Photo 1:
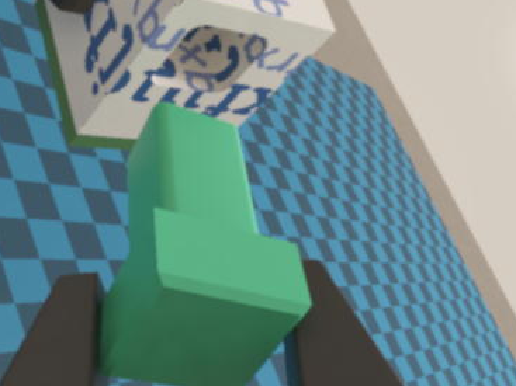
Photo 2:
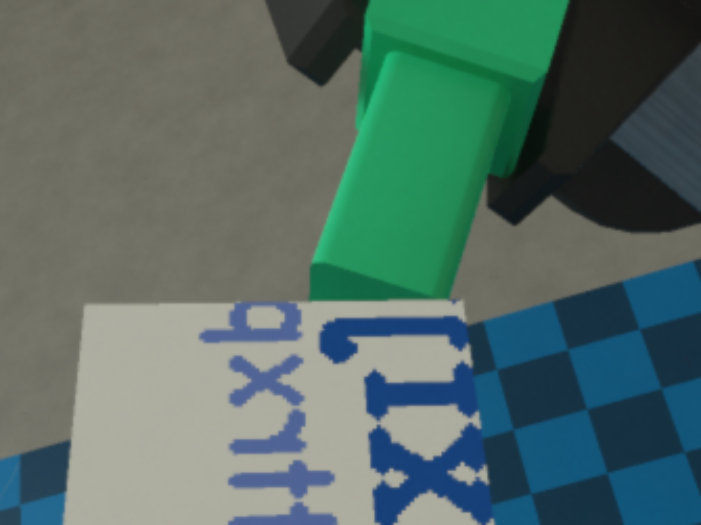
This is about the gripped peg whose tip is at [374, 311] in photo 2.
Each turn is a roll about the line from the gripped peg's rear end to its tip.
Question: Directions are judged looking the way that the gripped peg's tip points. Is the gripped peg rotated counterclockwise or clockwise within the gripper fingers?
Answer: clockwise
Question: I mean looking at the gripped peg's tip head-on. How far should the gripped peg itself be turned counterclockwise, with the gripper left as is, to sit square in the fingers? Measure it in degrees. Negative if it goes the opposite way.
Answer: -26
